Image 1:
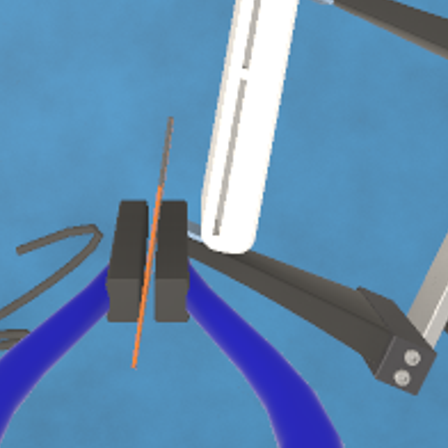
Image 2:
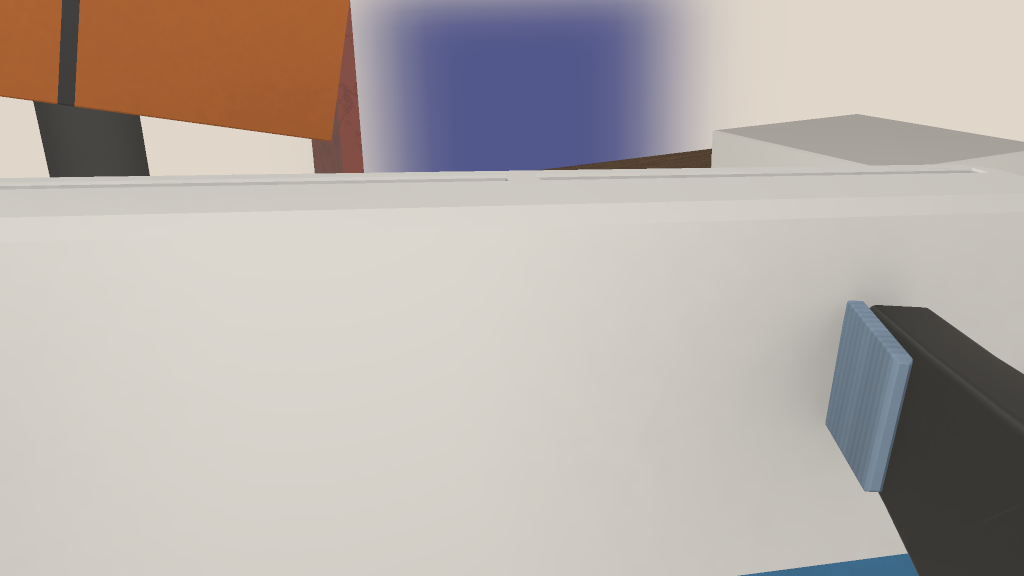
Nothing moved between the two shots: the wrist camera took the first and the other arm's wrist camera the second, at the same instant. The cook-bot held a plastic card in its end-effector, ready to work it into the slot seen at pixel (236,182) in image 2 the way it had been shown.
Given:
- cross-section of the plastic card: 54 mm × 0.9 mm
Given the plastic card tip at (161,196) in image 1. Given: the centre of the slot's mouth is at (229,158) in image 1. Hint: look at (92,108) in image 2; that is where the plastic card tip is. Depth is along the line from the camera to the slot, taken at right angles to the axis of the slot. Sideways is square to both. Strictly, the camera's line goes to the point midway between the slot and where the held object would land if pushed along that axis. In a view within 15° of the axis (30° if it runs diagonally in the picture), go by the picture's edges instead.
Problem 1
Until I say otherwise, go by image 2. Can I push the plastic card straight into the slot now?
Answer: No. Tilt the plastic card's rear end 9° left, pivoting on its leading end. Move the plastic card 14 mm right and 23 mm closer to the camera. Then guide it straight in.
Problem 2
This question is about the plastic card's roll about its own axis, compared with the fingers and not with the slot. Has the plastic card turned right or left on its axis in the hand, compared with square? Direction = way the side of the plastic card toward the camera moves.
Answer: left
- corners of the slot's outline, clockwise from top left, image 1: (240,78), (247,80), (219,236), (212,235)
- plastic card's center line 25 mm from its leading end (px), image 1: (159,205)
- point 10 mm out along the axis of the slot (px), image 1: (231,164)
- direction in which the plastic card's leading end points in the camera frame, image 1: [0.00, 0.06, 1.00]
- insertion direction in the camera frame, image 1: [0.03, -0.09, 1.00]
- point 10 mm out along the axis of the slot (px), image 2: (230,79)
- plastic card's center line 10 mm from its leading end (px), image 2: (97,19)
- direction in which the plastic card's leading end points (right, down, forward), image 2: [-0.18, 0.94, 0.28]
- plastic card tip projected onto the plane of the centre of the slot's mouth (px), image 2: (96,144)
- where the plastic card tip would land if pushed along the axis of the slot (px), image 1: (162,193)
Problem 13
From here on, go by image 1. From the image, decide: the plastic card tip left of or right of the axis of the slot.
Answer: left
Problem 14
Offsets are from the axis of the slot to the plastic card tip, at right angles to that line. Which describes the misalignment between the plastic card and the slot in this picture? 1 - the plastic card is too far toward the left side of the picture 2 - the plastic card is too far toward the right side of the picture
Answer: 1
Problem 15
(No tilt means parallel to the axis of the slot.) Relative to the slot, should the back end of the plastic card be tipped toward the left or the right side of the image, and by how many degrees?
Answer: Toward the left side, 2 degrees
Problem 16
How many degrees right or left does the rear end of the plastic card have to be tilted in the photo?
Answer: 2° left.
